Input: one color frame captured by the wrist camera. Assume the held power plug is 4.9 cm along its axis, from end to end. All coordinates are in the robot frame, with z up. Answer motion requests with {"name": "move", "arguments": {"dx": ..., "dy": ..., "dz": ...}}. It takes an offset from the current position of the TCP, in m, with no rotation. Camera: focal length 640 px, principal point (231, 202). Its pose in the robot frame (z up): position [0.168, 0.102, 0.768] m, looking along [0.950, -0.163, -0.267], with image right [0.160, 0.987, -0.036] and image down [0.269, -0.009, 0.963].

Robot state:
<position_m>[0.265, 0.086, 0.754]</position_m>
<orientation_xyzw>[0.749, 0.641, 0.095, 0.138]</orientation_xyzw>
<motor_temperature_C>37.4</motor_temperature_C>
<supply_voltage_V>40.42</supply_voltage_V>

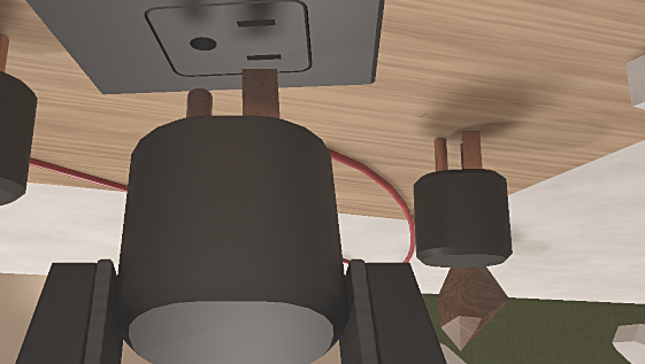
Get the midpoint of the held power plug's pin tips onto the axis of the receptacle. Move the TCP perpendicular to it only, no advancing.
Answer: {"name": "move", "arguments": {"dx": -0.002, "dy": 0.000, "dz": 0.000}}
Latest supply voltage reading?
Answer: 40.42 V
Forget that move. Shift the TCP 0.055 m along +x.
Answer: {"name": "move", "arguments": {"dx": 0.055, "dy": 0.000, "dz": 0.000}}
